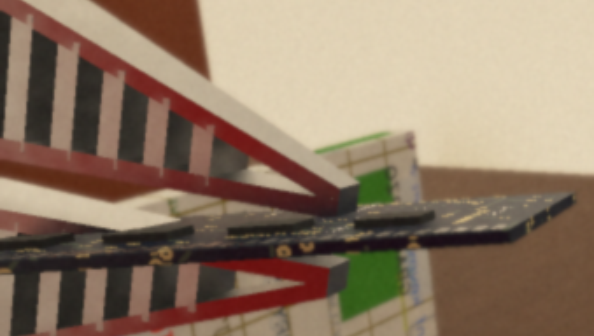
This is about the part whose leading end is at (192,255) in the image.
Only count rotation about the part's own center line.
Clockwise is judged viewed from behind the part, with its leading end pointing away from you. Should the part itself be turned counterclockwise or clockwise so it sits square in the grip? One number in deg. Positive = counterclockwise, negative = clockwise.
15

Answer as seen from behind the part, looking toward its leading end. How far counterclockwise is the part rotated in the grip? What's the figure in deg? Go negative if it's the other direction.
-15

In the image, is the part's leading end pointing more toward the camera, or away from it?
toward

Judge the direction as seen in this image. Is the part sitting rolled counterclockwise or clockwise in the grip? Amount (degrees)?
counterclockwise, 15 degrees

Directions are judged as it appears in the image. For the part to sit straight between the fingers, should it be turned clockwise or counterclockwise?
clockwise
